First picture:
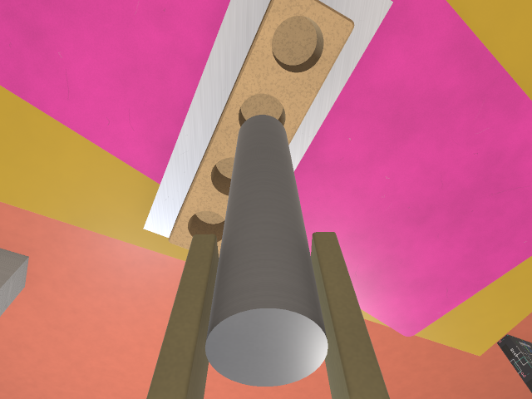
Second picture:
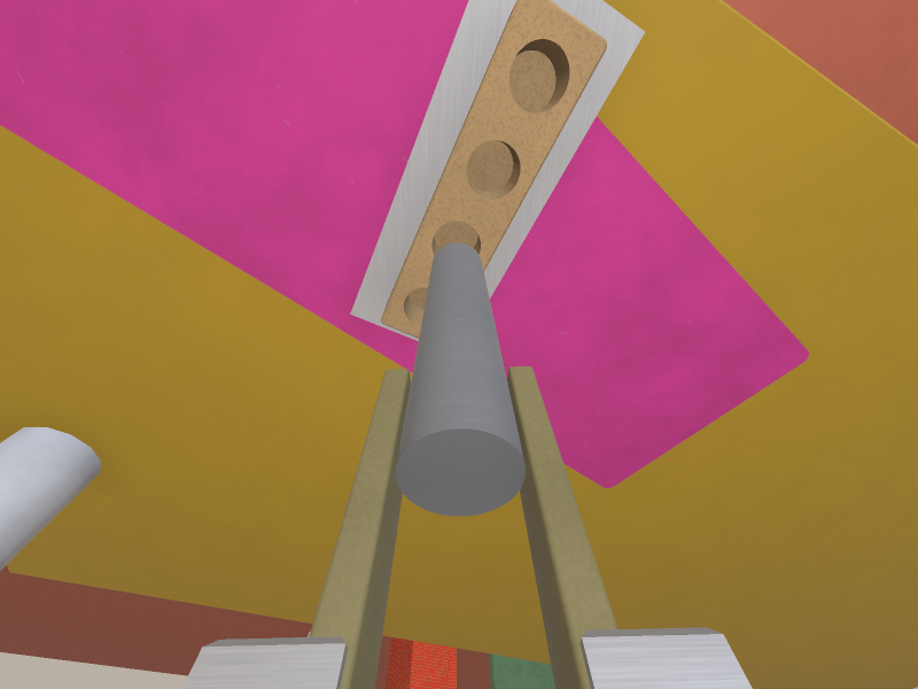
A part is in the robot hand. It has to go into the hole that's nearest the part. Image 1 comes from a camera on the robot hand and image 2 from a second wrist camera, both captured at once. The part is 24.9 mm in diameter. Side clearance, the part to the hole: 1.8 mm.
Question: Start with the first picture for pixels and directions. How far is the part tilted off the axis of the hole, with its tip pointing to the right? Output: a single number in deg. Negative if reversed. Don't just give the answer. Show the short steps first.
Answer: Tip at [262, 138]
50 mm back along its center line: [263, 185]
If it were straight, that would be at [263, 183]
The difference has a component of 0.1 px to the right
At about 2.62 px/mm, that's 0.1 / 2.62 = 0.0 mm
Its tail end leans asin(0.0 / 50) = 0° that way
Final answer: 0
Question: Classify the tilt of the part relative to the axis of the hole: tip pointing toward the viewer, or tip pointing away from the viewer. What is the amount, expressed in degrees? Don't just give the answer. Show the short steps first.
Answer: If it were straight, the part would be seen about 20° from end-on
It's seen about 20° from end-on
Its tail end leans 20 - 20 = 0°
Final answer: 0°
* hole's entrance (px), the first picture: [262, 117]
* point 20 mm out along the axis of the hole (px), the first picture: [262, 128]
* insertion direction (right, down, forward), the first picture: [-0.02, -0.50, 0.87]
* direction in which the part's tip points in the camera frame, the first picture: [-0.02, -0.51, 0.86]
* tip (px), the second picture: [456, 267]
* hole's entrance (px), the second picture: [456, 246]
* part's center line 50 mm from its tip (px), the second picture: [457, 312]
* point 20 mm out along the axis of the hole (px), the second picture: [456, 256]
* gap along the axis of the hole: 37.1 mm
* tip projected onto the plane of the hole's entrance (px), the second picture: [456, 246]
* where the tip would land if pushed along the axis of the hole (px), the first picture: [262, 117]
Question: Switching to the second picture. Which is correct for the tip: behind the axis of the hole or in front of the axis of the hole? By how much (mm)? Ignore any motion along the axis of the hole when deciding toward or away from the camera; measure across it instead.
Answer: behind, 0.1 mm
